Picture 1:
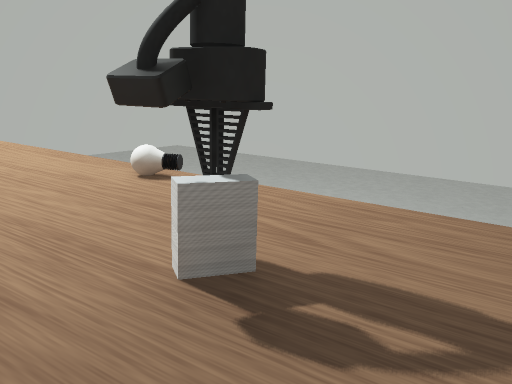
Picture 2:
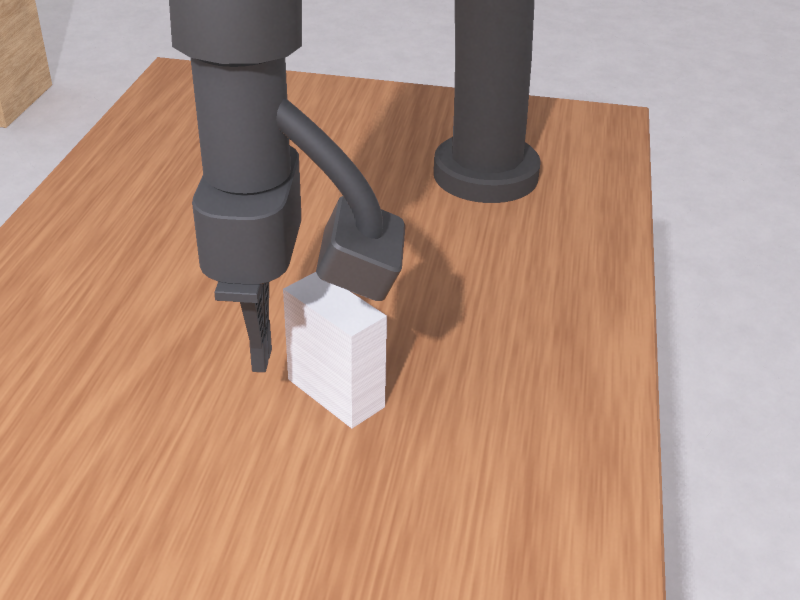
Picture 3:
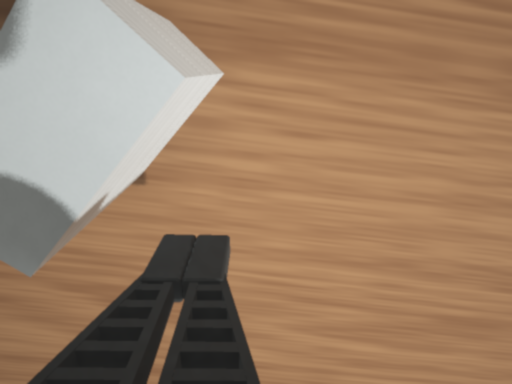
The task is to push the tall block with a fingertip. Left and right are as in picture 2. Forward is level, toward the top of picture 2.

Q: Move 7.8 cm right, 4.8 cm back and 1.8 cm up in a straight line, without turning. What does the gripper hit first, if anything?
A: Nothing
